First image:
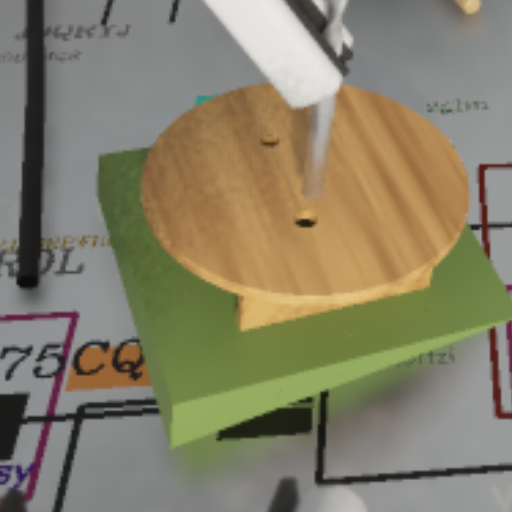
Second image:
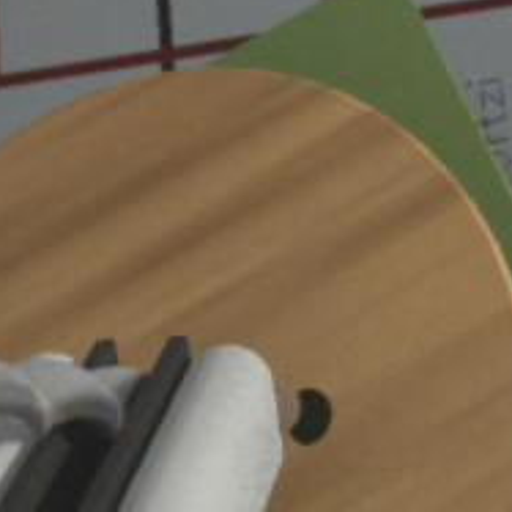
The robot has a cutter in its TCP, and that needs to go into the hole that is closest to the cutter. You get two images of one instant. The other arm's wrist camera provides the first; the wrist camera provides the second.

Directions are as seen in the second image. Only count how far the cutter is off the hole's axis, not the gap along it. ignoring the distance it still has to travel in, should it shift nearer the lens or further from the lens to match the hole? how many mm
nearer the lens, 1.1 mm

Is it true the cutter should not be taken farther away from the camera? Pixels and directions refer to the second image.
Yes
